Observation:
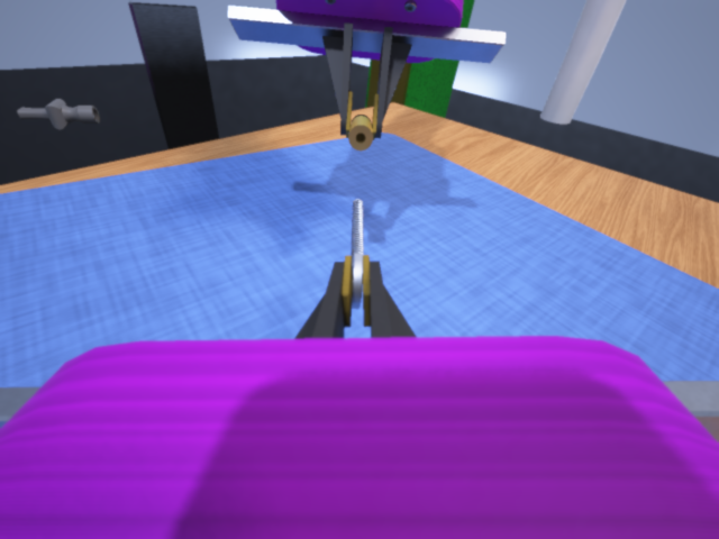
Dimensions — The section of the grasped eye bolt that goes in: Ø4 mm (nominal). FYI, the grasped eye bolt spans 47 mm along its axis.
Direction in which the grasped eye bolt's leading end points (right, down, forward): [0.00, -0.71, 0.71]
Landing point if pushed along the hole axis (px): [359, 172]
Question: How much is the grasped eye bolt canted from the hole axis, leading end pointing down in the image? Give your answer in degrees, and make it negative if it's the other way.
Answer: -12
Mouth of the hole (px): [360, 138]
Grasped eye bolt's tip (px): [357, 203]
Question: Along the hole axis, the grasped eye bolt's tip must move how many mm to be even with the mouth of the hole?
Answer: Hard to tell when looking along the axis: probably 33 to 50 mm. A look from the side would settle it.
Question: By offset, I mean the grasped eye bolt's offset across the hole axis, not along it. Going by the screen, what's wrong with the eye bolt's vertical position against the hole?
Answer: It's low
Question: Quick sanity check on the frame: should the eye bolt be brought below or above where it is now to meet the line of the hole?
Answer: Above
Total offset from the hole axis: 15.1 mm
